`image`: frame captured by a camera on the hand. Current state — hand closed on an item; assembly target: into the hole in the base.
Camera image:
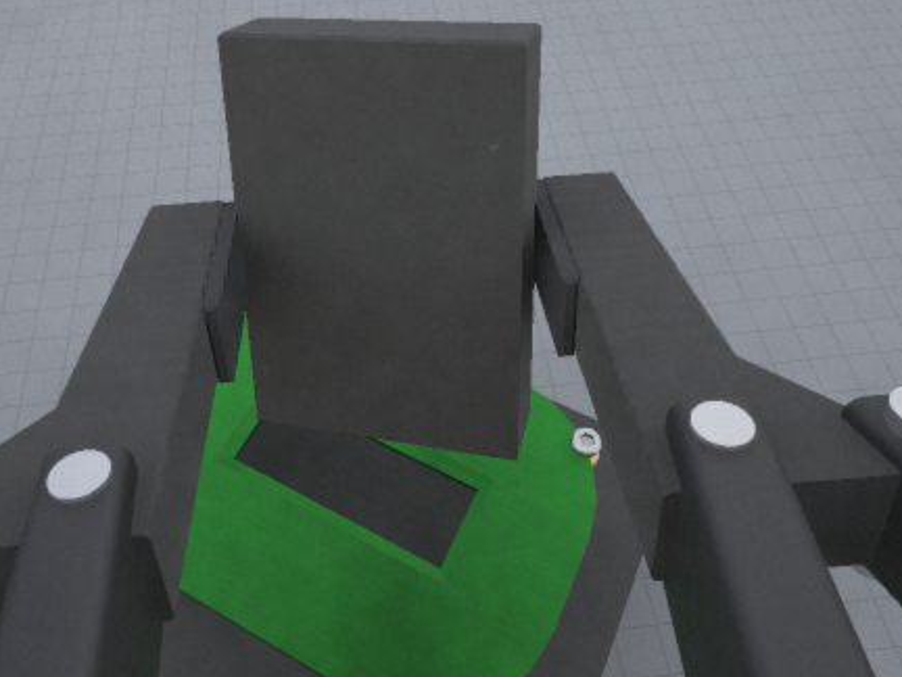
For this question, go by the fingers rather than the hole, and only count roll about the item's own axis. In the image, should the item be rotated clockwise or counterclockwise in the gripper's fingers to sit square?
counterclockwise
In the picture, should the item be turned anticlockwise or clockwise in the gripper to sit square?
anticlockwise
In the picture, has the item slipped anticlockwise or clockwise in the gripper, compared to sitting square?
clockwise
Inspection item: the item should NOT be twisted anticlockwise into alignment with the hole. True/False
True
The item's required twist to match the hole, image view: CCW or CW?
CW
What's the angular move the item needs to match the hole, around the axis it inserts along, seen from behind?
12 degrees clockwise
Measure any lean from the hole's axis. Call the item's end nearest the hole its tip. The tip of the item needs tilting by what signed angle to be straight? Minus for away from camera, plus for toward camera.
-29°
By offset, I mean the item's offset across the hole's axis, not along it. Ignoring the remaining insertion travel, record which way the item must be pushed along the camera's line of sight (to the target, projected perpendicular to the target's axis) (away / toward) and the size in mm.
Away, 5 mm
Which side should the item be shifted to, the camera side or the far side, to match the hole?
The far side, 5 mm.
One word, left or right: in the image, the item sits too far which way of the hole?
right
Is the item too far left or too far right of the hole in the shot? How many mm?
Right, 6 mm
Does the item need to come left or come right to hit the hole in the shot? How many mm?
Left, 6 mm
